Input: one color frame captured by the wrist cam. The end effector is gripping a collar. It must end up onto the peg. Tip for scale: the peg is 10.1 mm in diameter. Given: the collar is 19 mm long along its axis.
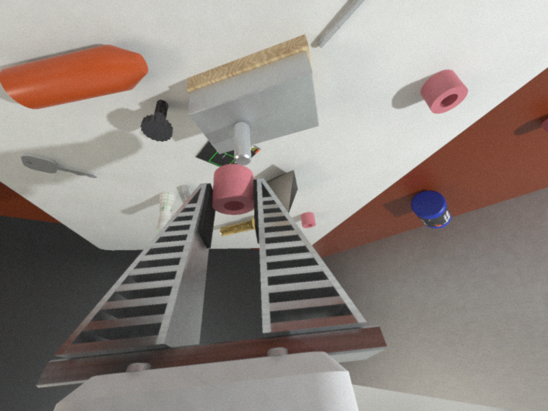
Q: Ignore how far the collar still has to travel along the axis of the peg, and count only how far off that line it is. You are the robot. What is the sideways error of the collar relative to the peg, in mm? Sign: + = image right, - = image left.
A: -5.3 mm

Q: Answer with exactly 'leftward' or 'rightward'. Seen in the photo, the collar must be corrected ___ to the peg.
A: rightward

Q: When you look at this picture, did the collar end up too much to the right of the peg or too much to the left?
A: left
